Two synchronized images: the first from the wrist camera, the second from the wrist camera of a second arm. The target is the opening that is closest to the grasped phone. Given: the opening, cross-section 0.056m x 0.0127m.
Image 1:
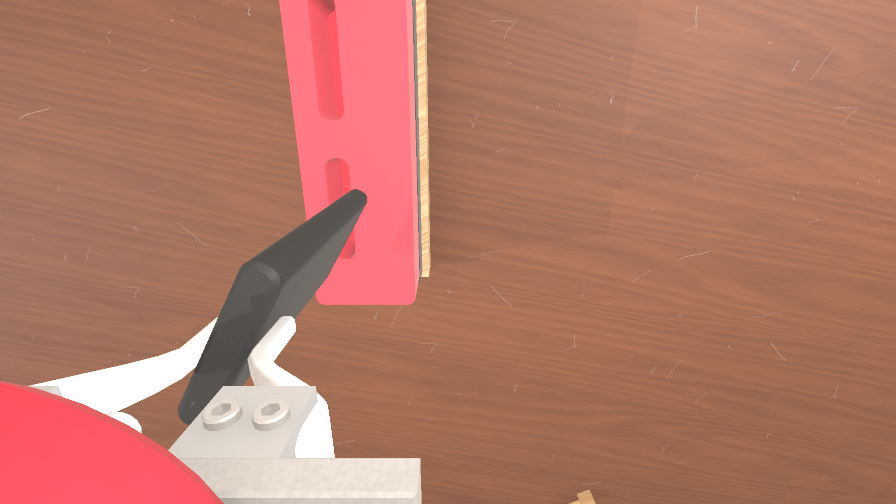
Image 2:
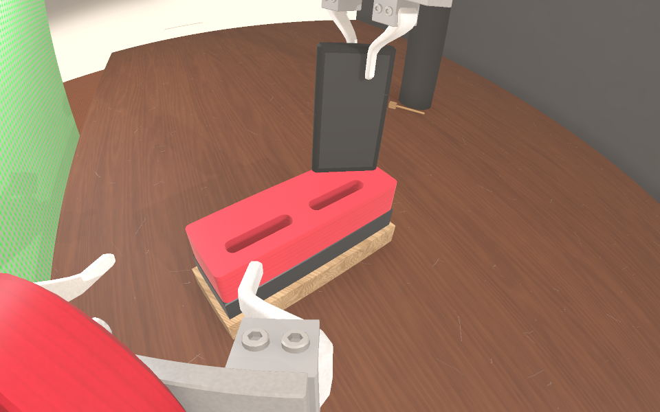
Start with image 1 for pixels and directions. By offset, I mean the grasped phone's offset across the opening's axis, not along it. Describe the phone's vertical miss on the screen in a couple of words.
Too far down
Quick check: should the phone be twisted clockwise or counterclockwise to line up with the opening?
counterclockwise
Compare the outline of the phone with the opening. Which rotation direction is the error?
Clockwise
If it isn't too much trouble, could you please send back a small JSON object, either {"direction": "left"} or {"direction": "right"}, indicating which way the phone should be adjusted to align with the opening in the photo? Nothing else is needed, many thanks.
{"direction": "left"}
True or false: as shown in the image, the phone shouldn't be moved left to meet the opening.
False
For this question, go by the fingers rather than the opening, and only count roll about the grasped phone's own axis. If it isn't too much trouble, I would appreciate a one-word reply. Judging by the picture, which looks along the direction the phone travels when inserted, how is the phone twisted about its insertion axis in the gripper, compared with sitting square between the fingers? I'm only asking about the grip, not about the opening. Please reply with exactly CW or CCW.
CW
